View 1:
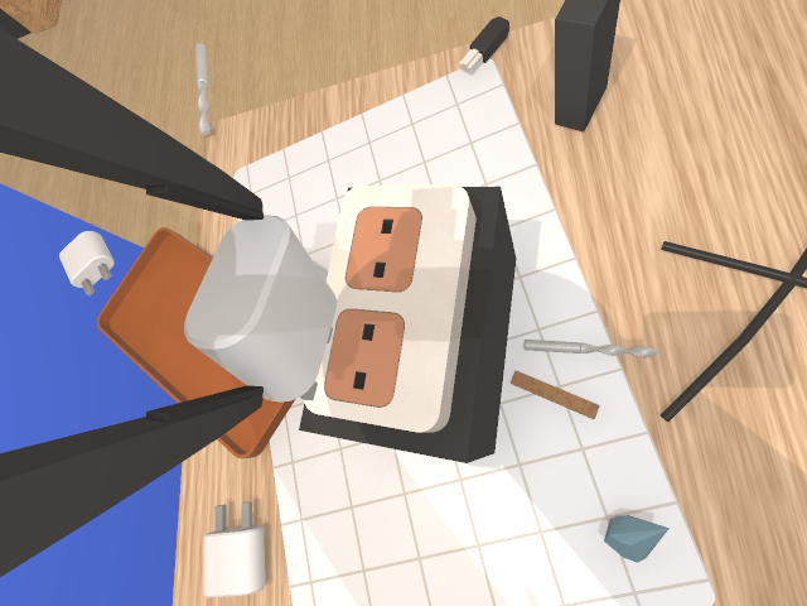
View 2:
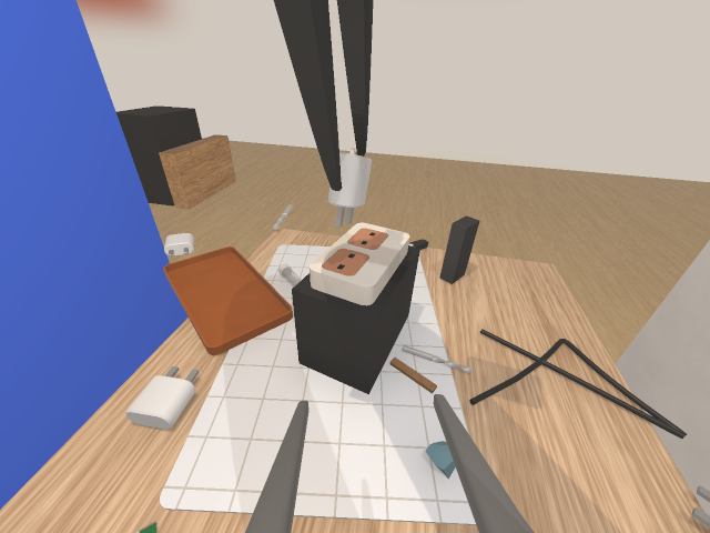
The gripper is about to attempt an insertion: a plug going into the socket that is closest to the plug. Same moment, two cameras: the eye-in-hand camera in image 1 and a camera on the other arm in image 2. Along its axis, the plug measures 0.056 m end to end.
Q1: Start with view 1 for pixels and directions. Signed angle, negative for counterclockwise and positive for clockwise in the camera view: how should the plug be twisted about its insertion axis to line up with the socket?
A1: 5°
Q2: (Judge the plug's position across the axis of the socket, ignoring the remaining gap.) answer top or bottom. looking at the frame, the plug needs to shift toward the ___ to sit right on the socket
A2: top
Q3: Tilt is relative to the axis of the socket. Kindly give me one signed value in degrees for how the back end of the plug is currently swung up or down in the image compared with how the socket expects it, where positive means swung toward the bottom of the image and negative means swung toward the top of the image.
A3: -17°
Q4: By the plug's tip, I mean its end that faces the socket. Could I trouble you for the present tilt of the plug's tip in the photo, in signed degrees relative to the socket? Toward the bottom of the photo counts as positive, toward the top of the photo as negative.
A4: +17°
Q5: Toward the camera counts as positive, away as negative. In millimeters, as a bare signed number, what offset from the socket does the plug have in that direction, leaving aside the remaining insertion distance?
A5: 3
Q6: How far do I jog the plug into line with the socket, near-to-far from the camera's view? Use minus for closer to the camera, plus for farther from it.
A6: +3 mm
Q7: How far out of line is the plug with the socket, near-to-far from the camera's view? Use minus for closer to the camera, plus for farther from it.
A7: -3 mm
